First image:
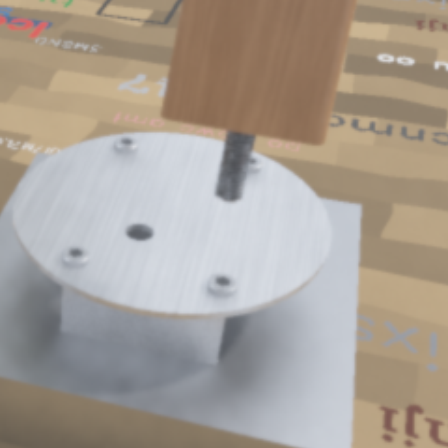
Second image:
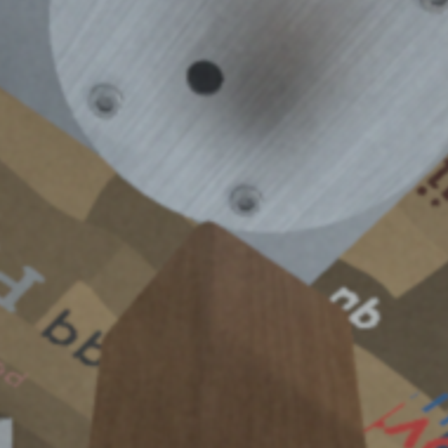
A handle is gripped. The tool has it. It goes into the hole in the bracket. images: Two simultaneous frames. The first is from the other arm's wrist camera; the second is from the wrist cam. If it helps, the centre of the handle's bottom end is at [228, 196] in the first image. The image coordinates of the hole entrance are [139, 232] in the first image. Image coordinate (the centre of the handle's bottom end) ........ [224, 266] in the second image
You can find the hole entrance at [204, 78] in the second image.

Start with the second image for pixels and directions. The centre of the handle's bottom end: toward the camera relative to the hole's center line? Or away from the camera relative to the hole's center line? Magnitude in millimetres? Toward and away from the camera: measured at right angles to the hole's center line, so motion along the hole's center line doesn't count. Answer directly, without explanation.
away, 24 mm

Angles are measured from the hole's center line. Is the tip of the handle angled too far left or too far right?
Too far left

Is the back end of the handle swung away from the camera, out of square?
No
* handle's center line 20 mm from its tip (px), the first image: [247, 105]
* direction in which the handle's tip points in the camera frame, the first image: [-0.05, 0.84, 0.53]
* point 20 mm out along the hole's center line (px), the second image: [191, 125]
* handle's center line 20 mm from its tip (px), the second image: [224, 329]
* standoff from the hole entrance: 25 mm
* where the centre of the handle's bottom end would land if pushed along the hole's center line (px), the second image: [235, 196]
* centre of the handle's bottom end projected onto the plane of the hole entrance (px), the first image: [212, 289]

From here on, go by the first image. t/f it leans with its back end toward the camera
false

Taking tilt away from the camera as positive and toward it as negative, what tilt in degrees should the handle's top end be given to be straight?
-6°
